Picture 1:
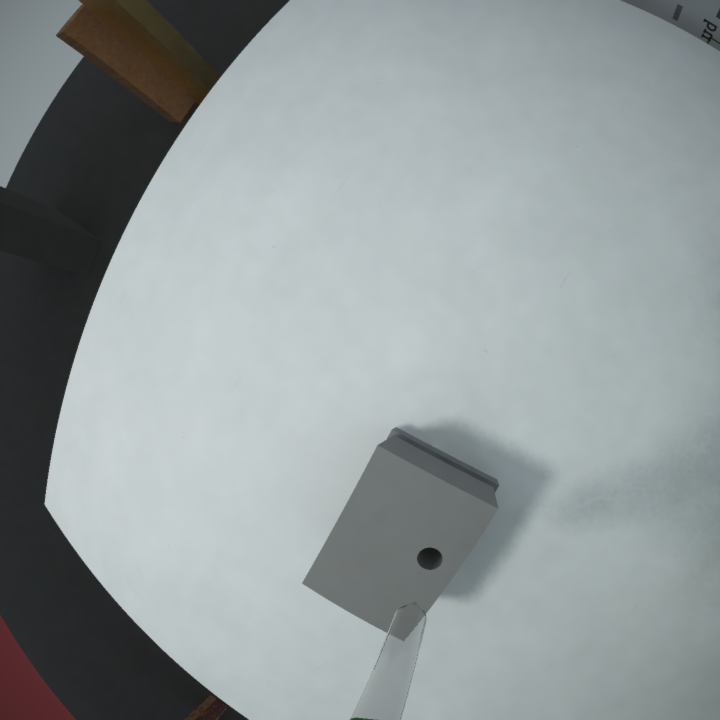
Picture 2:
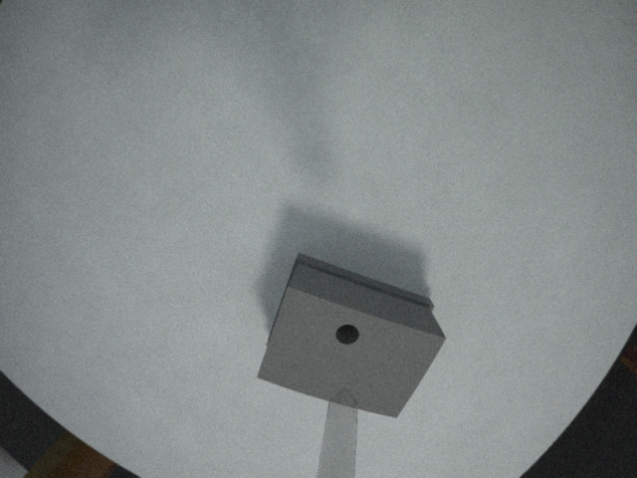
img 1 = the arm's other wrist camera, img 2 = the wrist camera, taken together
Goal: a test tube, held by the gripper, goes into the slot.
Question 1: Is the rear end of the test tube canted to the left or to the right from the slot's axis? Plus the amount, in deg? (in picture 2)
3° left

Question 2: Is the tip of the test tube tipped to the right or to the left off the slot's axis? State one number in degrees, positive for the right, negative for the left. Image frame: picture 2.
+3

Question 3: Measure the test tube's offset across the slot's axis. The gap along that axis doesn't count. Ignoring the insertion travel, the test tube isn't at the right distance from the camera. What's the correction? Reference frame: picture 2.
Bring it closer to the camera.

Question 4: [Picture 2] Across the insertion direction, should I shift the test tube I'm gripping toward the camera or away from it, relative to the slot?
I should shift it toward the camera.

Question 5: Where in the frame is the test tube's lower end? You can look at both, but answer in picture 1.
(414, 604)

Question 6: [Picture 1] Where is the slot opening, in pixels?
(429, 558)

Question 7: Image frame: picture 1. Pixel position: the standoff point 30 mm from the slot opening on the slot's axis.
(420, 591)

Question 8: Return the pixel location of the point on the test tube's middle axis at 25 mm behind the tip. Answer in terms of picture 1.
(402, 643)

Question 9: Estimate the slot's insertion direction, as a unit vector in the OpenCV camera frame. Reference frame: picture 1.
[0.28, 0.08, 0.96]

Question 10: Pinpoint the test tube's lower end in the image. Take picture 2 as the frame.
(344, 389)

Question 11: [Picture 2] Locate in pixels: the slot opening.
(347, 334)

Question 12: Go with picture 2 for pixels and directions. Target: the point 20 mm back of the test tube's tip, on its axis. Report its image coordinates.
(341, 425)

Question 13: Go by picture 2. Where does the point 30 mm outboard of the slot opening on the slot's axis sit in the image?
(347, 370)

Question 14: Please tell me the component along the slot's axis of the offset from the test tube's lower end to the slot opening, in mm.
42.2

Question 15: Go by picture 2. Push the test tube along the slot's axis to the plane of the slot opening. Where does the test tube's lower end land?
(344, 336)

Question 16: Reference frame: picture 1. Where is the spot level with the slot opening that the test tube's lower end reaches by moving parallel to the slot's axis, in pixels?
(428, 556)

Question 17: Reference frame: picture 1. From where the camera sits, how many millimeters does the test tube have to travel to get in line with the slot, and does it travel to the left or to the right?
0.9 mm, to the right
